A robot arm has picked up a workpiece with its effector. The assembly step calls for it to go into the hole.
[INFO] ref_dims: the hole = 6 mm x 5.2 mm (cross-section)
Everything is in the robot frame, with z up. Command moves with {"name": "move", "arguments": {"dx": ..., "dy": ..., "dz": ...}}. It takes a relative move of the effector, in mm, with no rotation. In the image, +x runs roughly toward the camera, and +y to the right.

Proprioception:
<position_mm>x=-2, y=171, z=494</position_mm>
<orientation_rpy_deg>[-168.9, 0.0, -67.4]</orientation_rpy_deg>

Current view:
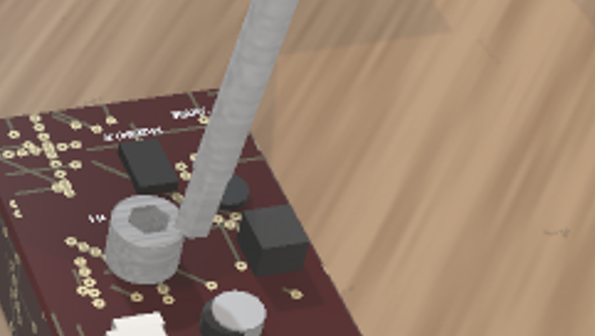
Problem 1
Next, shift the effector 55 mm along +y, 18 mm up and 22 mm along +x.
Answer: {"name": "move", "arguments": {"dx": 22, "dy": 55, "dz": 18}}
